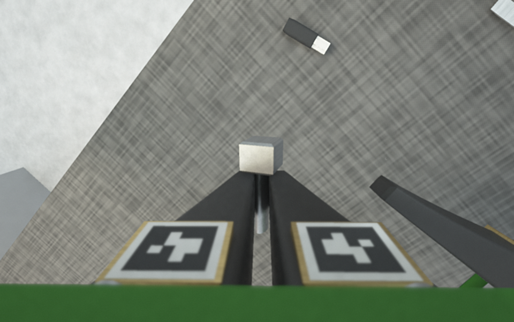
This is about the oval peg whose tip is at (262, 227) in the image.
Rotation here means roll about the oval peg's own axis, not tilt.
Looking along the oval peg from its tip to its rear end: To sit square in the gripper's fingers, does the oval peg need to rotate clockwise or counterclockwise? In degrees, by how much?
19 degrees clockwise
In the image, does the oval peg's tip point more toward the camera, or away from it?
Away
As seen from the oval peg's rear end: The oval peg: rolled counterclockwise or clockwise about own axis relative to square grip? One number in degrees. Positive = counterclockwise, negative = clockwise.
-19
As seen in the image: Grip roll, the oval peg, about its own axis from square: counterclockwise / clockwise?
Clockwise
